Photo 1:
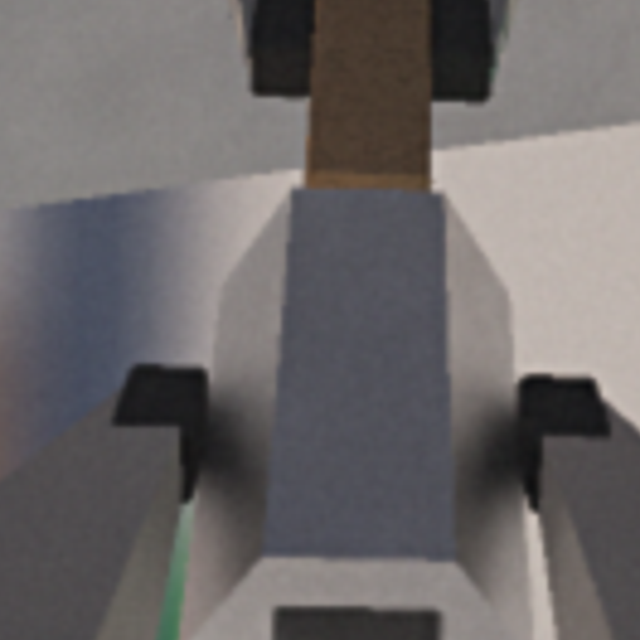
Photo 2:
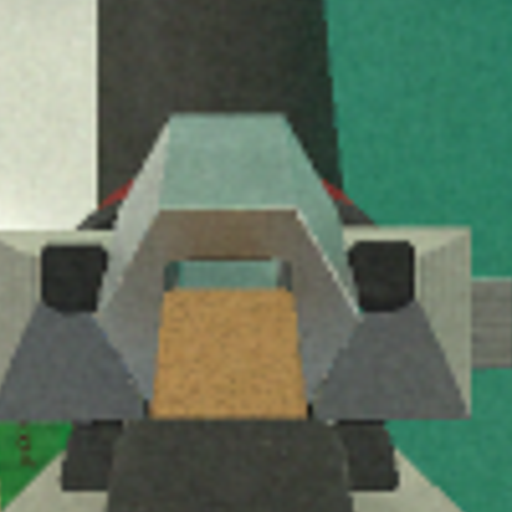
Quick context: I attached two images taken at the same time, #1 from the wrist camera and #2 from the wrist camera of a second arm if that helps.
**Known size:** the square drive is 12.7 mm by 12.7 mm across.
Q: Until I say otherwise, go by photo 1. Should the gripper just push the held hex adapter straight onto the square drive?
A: Yes. It's lined up and straight, so push it straight on.
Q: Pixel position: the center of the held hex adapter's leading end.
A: (365, 287)
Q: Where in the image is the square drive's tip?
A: (367, 224)
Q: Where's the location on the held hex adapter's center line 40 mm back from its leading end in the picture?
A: (357, 618)
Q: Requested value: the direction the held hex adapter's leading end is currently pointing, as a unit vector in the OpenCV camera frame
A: [0.01, -0.71, 0.71]
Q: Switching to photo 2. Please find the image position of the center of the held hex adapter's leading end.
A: (228, 320)
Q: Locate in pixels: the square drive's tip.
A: (228, 352)
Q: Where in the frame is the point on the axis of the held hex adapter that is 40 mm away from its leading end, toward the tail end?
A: (227, 218)
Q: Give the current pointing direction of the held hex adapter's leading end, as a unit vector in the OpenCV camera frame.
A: [0.02, 0.39, -0.92]
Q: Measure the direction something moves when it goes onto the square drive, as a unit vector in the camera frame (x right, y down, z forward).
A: [0.02, 0.39, -0.92]
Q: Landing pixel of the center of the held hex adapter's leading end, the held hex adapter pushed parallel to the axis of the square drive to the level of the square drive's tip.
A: (228, 352)
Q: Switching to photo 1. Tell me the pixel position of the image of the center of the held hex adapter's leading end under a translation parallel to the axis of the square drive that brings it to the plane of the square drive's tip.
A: (367, 224)
